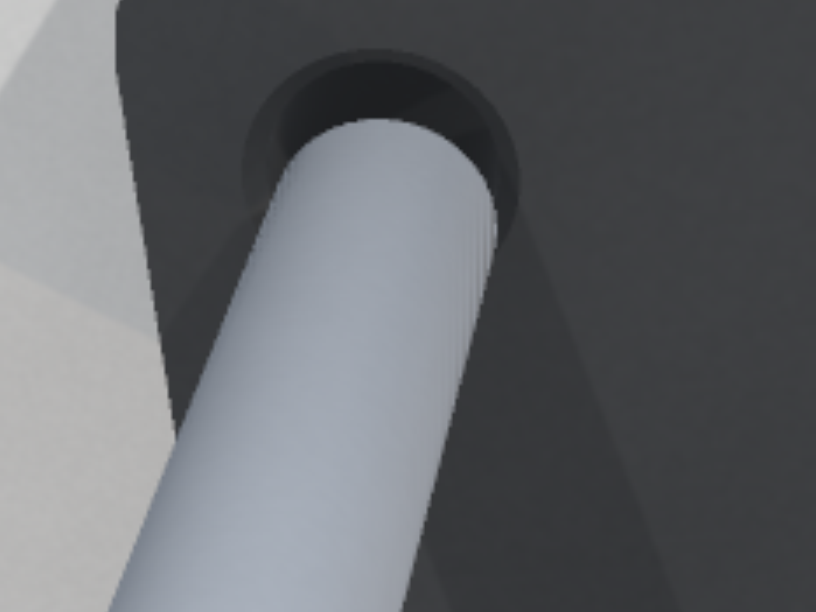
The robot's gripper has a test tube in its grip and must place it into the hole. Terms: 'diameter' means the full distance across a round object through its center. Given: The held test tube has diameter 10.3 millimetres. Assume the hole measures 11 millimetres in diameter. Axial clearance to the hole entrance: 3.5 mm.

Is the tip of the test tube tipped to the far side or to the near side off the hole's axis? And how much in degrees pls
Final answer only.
1° to the far side

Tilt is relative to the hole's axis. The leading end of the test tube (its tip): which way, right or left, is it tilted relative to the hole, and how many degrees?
Right, 2°

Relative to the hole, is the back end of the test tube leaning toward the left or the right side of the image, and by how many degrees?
Toward the left side, 2 degrees

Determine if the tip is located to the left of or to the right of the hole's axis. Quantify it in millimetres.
0.7 mm right

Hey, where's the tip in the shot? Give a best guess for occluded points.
[386, 216]

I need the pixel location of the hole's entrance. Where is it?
[380, 178]

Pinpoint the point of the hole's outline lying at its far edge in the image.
[354, 280]

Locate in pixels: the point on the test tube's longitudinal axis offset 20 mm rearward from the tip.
[324, 407]

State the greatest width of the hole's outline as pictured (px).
234

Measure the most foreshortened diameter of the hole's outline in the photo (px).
212

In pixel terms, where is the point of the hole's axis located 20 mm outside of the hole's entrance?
[330, 373]

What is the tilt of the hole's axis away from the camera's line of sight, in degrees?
25

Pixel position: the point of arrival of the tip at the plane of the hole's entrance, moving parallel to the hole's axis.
[394, 184]

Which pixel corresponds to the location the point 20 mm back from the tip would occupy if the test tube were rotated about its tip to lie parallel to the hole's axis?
[337, 418]
